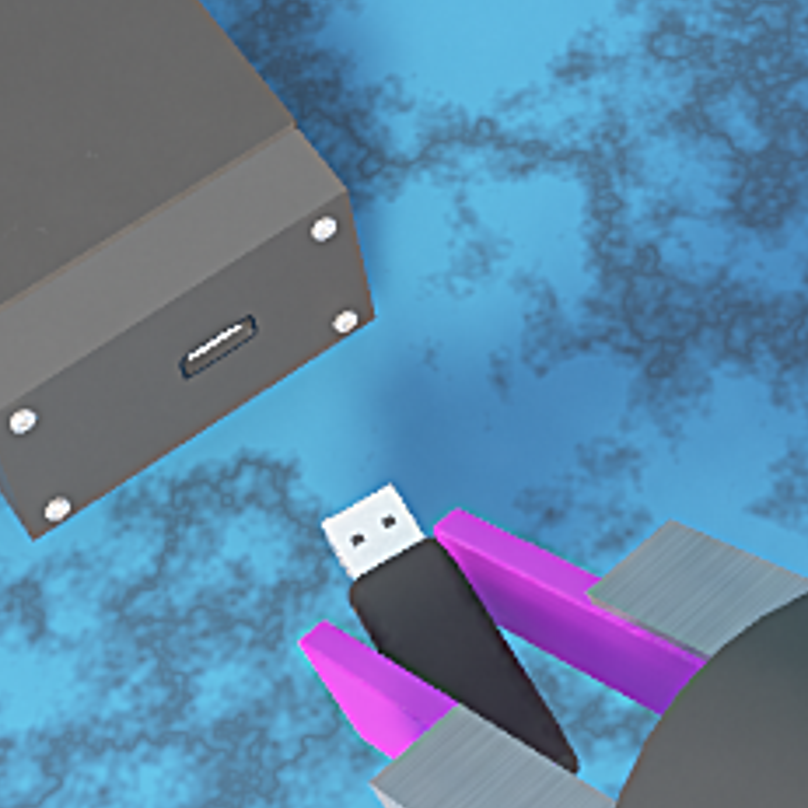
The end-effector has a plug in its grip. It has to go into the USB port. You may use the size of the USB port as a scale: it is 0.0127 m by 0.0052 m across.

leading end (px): (358, 510)
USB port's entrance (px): (218, 347)
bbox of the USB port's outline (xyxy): [182, 317, 254, 377]
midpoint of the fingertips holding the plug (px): (409, 621)
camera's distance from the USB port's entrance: 54.8 cm
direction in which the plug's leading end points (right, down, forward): [-0.49, -0.56, 0.67]
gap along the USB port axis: 45.2 mm
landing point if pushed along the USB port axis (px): (202, 301)

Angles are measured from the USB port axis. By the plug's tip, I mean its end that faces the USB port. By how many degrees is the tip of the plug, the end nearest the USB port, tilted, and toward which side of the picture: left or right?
5° to the right

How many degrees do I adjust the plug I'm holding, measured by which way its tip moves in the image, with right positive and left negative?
-5°

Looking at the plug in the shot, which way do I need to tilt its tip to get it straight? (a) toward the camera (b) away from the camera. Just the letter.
a

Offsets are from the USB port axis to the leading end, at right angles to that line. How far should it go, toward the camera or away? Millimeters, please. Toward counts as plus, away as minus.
-14.3 mm

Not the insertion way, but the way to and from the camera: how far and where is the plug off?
14.3 mm too close to the camera
